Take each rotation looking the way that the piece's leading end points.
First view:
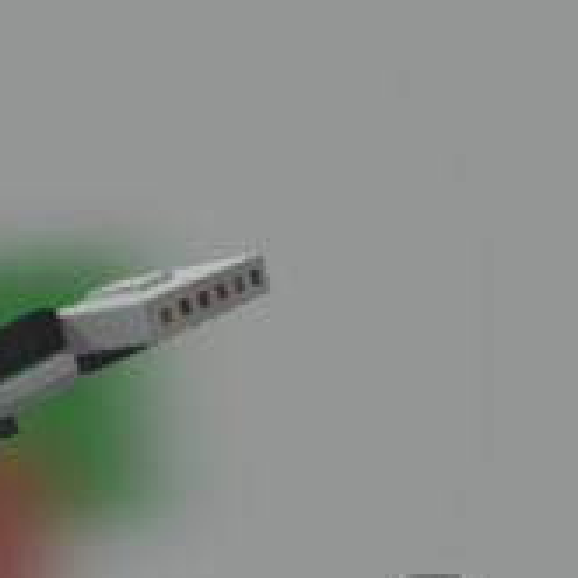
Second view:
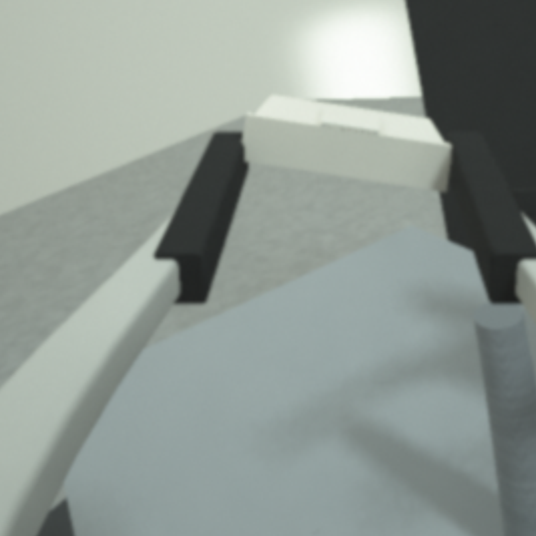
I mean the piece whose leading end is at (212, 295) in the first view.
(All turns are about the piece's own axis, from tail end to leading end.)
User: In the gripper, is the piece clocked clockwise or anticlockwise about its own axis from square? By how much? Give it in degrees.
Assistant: clockwise, 9 degrees
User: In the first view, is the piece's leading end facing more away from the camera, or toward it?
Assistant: toward
